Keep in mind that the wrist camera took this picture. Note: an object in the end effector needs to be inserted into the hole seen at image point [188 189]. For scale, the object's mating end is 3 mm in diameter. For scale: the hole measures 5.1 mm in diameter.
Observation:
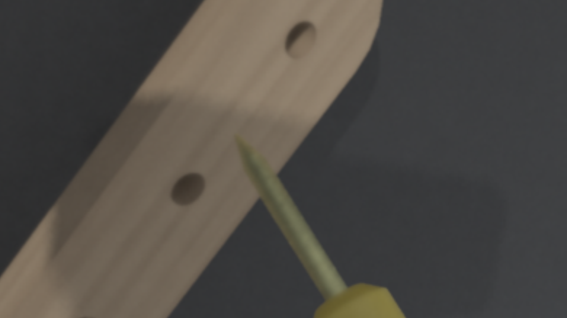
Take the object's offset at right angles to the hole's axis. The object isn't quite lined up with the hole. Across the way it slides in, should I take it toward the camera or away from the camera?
away
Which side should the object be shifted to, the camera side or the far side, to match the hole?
The far side, 4.7 mm.
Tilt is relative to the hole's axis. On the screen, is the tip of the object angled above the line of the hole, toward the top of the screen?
Yes
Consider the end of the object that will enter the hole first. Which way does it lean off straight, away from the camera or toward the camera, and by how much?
Toward the camera, 16°
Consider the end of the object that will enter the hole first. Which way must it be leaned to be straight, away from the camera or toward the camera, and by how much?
Away from the camera, 16°
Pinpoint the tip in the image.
(235, 134)
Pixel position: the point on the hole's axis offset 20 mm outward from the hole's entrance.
(285, 280)
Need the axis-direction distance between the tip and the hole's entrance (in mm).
3.7 mm
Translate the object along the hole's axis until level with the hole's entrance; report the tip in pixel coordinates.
(217, 119)
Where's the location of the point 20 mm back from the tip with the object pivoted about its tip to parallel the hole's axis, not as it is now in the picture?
(342, 226)
